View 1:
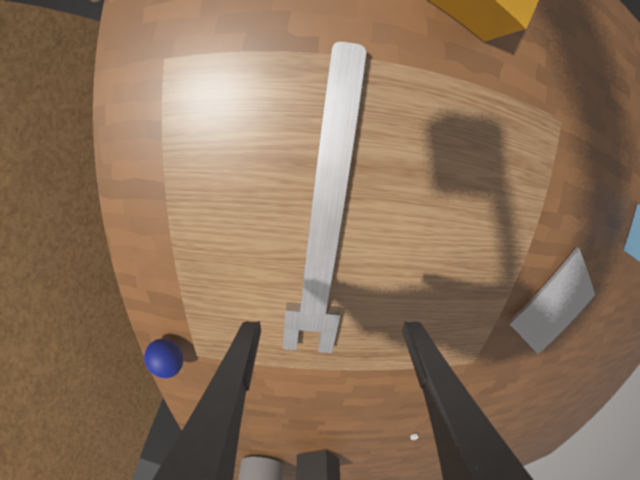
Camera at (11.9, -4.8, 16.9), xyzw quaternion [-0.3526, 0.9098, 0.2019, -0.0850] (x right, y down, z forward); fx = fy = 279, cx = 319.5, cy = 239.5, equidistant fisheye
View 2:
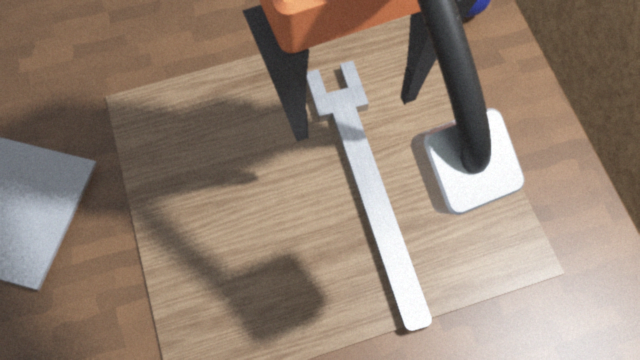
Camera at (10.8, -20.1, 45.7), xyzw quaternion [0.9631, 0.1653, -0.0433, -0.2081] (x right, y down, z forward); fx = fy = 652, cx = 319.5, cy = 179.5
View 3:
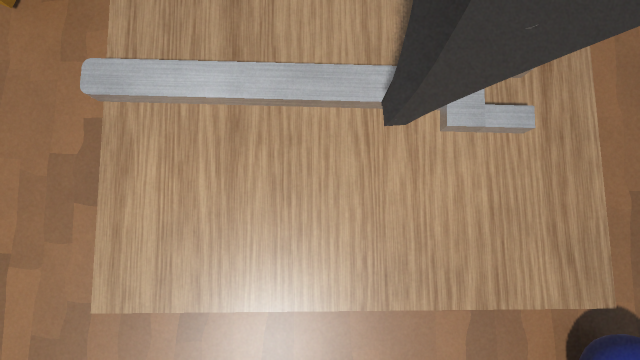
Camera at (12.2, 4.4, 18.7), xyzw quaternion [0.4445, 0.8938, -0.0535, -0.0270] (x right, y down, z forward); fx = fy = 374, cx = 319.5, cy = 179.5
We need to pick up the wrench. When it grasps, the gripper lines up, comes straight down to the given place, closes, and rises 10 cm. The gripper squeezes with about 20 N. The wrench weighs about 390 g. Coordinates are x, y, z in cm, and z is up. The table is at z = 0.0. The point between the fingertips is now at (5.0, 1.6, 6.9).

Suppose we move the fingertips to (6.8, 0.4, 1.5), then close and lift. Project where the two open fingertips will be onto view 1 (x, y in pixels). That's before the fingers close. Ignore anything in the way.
(263, 239) and (376, 241)

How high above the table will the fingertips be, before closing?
1.5 cm

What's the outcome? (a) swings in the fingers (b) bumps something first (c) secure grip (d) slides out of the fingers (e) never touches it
e

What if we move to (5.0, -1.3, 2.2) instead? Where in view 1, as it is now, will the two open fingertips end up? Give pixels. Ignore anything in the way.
(303, 243) and (417, 245)

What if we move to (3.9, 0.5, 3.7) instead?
(296, 287) and (413, 287)

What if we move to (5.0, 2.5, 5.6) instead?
(255, 318) and (384, 319)

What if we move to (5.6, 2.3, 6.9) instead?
(243, 327) and (384, 329)

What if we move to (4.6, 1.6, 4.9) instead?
(273, 305) and (398, 305)

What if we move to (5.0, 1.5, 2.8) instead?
(272, 278) and (386, 280)

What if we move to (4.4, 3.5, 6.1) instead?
(252, 339) and (378, 341)

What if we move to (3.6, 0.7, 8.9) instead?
(292, 360) and (442, 354)
